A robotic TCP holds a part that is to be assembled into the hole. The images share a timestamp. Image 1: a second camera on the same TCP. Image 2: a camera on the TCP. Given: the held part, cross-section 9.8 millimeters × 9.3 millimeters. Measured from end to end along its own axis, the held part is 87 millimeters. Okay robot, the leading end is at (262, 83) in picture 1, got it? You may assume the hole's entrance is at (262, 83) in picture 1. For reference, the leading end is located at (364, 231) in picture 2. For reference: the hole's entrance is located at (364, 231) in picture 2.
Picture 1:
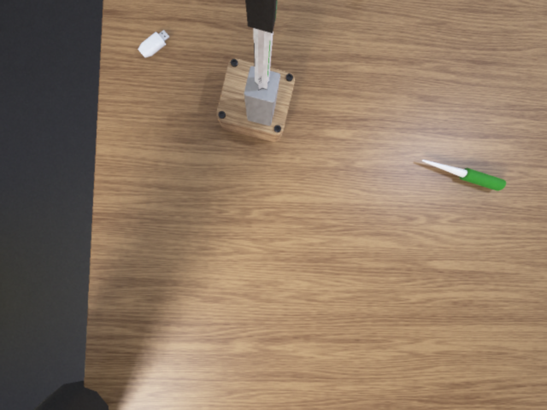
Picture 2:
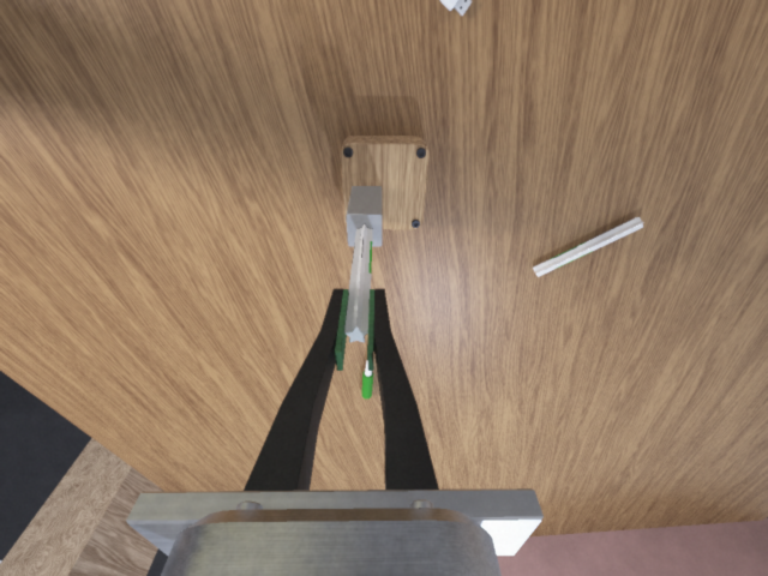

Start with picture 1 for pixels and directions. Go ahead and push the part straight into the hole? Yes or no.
Yes. It's lined up and straight, so push it straight in.
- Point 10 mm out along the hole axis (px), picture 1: (262, 75)
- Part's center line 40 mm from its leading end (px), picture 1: (263, 42)
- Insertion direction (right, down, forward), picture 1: [-0.06, 0.01, 1.00]
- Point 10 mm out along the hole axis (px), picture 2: (364, 239)
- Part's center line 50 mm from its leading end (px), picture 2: (360, 279)
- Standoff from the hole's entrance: 0 mm
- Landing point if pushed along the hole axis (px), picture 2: (364, 231)
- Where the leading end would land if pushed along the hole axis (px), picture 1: (262, 83)
